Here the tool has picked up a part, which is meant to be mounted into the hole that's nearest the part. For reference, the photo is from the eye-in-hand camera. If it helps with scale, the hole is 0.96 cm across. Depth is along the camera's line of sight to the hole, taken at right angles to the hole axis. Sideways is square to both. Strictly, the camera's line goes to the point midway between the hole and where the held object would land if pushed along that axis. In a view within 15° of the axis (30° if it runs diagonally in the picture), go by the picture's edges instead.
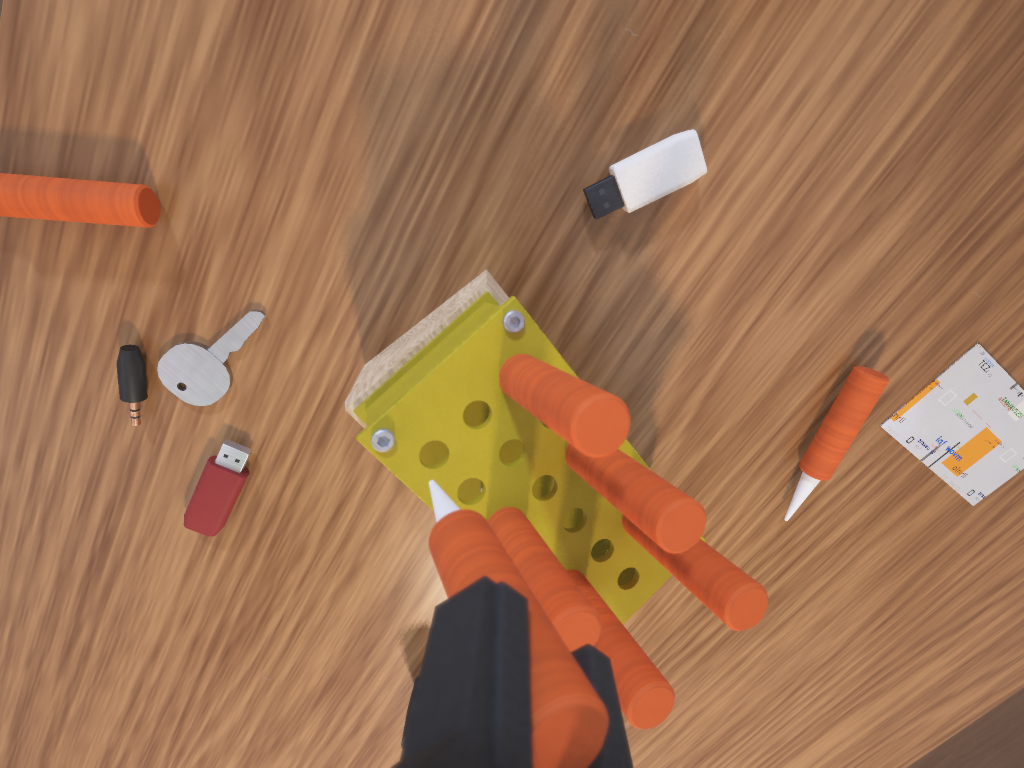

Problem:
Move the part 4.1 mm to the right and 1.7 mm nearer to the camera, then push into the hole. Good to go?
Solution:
No. Tilt the part's back end 2° nearer to the camera, pivoting on its tip. Then make that move, and guide it straight in.
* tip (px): (431, 483)
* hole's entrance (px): (434, 454)
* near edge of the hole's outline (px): (428, 441)
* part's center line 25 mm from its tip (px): (453, 525)
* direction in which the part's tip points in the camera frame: [-0.35, -0.24, 0.91]
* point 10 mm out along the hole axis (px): (440, 466)
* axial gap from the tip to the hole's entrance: 14.3 mm
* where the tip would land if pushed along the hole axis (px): (424, 465)
